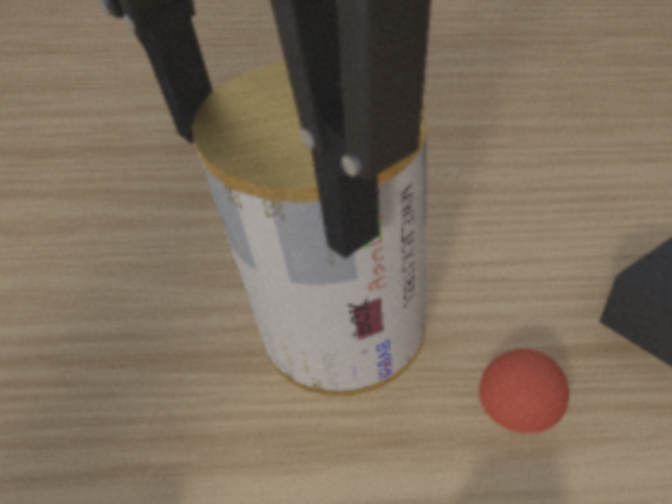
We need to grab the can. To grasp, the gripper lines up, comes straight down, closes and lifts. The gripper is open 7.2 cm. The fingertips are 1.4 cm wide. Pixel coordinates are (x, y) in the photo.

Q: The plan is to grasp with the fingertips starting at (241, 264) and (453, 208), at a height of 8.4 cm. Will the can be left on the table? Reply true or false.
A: true
